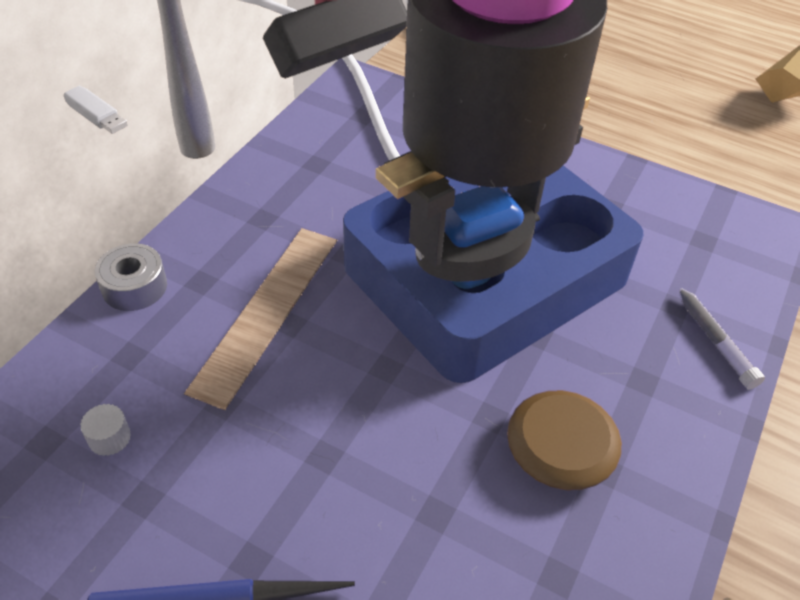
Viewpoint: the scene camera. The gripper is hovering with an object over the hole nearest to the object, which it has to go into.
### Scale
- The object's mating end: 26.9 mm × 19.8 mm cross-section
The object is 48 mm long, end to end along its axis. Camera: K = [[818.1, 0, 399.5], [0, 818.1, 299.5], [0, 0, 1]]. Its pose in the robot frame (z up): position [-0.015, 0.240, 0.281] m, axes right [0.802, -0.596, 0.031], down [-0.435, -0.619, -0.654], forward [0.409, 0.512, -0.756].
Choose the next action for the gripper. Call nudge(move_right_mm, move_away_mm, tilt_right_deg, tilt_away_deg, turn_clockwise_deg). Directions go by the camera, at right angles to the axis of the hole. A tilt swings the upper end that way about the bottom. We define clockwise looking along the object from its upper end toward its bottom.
nudge(3.5, 1.8, 0, 1, -10)

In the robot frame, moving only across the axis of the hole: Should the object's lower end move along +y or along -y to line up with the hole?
-y

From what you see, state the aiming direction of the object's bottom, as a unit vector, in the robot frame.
[0.01, 0.00, -1.00]

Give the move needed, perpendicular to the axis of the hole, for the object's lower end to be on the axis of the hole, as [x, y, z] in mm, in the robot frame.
[3.7, -1.2, 0.0]

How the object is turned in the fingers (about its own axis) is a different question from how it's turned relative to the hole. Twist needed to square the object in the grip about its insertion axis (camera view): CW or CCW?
CCW

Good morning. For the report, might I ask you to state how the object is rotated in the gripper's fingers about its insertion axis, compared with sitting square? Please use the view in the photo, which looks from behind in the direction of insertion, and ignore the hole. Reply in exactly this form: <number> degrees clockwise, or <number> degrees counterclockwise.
10 degrees clockwise

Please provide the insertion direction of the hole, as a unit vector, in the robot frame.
[0.00, 0.00, -1.00]

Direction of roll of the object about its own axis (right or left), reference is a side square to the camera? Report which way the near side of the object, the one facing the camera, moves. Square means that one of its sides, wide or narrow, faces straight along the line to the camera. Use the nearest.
Right

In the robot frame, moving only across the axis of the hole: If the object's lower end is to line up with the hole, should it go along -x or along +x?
+x

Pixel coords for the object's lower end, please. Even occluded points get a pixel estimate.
[470, 275]

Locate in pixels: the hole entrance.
[477, 273]

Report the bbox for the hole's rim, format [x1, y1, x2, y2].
[450, 255, 504, 293]

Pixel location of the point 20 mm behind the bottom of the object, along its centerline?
[473, 246]

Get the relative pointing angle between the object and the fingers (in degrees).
1

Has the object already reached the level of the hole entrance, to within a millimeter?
Yes

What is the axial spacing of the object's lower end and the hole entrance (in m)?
0.000

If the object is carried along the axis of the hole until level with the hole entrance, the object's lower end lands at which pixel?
[470, 275]

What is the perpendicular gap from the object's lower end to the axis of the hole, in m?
0.004
